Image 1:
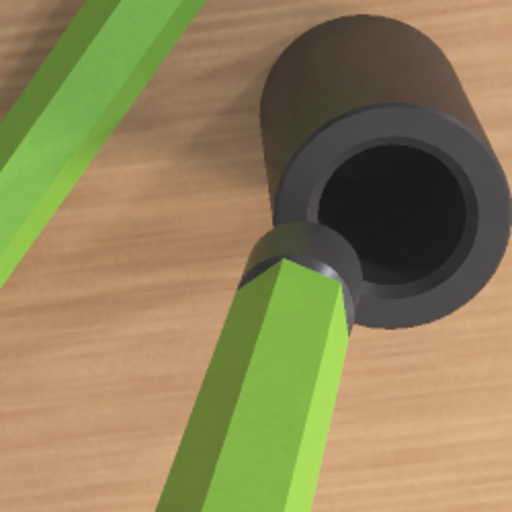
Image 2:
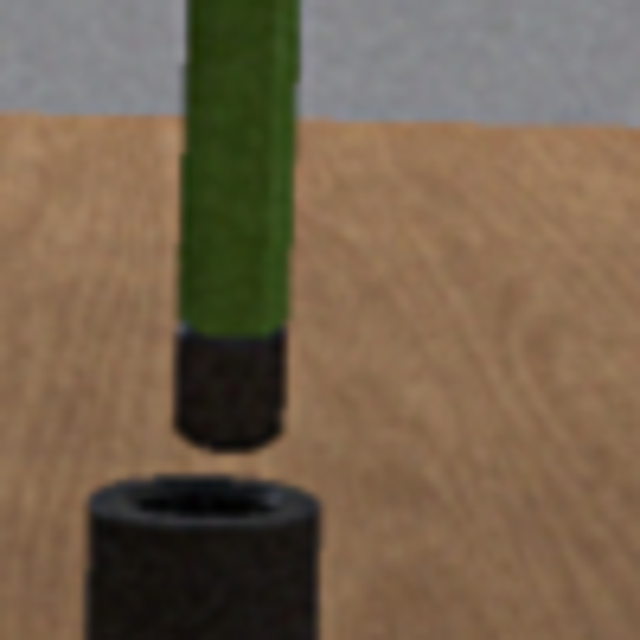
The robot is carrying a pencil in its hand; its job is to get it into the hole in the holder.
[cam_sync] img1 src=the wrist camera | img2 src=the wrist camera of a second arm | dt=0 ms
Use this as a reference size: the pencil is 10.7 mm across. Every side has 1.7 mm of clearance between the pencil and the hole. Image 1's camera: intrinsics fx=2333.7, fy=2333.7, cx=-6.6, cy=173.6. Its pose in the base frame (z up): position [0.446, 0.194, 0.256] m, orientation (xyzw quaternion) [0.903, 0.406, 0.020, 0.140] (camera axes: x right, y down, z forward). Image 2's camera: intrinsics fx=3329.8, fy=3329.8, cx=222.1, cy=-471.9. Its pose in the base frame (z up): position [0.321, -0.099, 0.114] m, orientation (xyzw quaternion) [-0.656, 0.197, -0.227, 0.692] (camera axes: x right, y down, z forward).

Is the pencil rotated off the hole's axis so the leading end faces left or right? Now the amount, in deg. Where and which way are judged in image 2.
1° left

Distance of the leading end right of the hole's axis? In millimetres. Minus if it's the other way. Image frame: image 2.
2.1

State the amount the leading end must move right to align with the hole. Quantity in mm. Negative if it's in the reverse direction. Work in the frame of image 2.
-2.1

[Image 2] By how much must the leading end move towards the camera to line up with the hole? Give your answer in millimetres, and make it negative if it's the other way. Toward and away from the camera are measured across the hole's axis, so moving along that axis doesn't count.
-8.9

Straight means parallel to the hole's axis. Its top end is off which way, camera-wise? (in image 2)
Toward the camera.

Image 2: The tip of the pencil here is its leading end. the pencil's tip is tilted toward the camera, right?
no
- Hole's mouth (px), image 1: [392, 218]
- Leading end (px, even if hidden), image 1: [304, 272]
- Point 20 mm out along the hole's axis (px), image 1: [412, 284]
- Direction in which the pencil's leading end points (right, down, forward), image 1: [0.22, -0.29, 0.93]
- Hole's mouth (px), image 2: [204, 498]
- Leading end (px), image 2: [227, 437]
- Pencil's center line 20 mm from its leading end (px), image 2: [235, 228]
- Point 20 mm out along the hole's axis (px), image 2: [210, 287]
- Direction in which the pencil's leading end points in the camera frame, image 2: [-0.04, 1.00, 0.09]
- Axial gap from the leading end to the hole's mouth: 7.7 mm
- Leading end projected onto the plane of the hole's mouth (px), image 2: [225, 521]
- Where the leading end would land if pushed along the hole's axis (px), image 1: [300, 247]

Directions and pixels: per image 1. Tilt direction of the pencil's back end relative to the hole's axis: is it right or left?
Left

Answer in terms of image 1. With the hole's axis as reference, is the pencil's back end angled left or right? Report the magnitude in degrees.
9° left
